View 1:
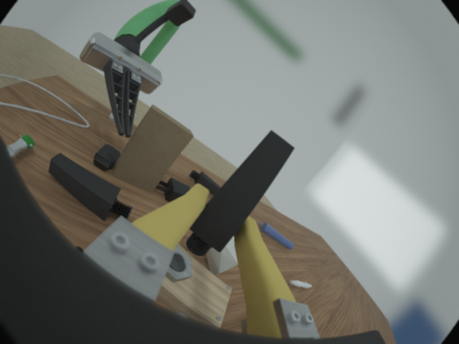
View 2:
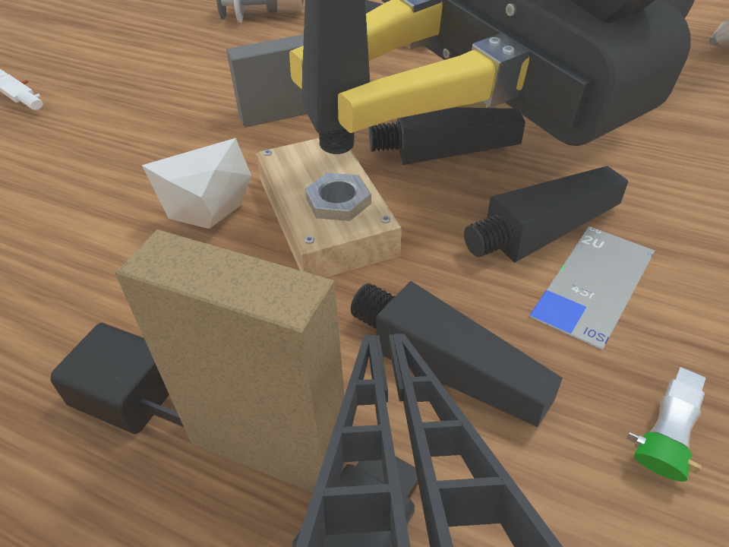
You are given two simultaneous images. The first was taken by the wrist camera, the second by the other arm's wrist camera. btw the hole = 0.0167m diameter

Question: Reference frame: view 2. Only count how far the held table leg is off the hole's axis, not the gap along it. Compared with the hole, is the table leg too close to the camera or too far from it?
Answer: Too far
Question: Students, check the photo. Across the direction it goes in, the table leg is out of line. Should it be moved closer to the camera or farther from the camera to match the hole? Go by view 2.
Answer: Closer
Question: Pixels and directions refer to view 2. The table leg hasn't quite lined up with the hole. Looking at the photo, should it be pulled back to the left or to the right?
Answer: It should be pulled back to the left.
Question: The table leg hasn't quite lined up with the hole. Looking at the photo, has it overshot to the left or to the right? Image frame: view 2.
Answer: It has overshot to the right.
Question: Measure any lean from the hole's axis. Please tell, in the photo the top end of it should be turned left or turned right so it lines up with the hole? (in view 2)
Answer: left
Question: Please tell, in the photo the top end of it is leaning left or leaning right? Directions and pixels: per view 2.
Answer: right
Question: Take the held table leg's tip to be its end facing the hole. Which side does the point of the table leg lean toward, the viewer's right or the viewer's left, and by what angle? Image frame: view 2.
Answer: The viewer's left, 3°
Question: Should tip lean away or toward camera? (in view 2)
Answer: toward
